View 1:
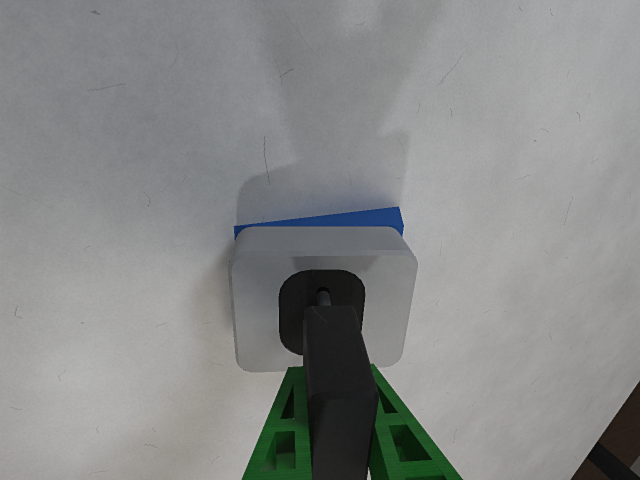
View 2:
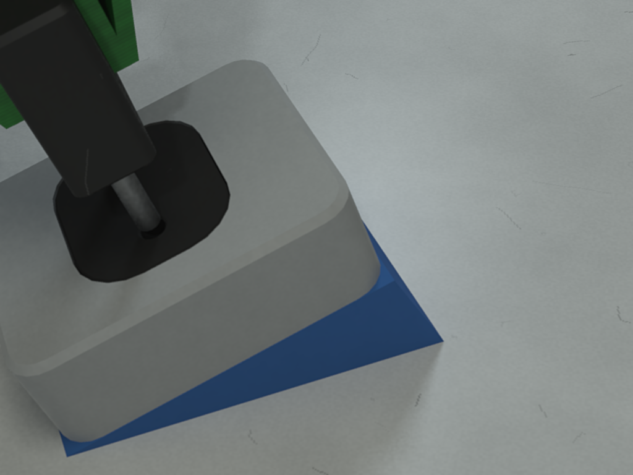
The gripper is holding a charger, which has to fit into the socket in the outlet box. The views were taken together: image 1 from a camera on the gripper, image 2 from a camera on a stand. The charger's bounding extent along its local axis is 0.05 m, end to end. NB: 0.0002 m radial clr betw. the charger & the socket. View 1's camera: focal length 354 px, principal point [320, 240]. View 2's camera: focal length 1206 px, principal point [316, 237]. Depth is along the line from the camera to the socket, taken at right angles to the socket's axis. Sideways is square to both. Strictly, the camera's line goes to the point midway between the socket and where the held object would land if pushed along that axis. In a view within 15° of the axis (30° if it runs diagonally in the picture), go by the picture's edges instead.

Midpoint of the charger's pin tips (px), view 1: [321, 317]
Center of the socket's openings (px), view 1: [321, 315]
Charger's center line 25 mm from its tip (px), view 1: [329, 370]
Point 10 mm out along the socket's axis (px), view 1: [324, 333]
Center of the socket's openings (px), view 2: [138, 196]
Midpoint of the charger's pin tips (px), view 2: [136, 193]
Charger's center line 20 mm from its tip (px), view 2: [88, 113]
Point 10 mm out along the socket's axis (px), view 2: [115, 158]
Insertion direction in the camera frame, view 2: [0.30, 0.65, 0.69]
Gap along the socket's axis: 1.1 mm
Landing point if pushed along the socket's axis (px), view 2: [138, 197]
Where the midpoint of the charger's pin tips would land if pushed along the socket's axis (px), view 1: [321, 315]
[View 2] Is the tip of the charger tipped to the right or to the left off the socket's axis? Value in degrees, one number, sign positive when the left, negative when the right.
0
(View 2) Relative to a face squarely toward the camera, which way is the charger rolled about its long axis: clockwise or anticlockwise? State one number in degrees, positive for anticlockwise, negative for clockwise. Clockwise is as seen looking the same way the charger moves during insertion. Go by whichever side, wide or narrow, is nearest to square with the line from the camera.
-4
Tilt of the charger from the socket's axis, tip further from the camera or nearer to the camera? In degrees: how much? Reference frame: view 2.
0°
